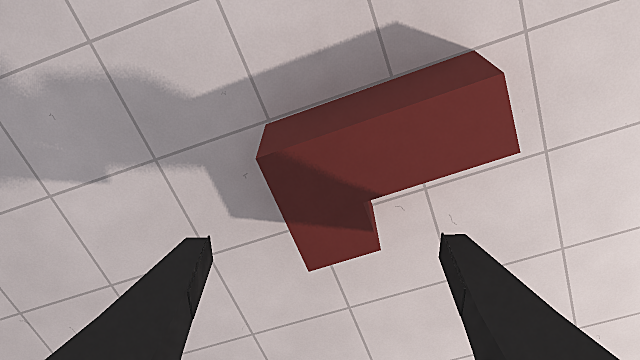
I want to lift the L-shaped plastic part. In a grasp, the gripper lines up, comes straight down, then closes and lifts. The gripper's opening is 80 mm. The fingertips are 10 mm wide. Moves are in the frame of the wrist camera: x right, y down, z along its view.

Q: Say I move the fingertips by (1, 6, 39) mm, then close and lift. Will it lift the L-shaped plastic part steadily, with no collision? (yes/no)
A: no
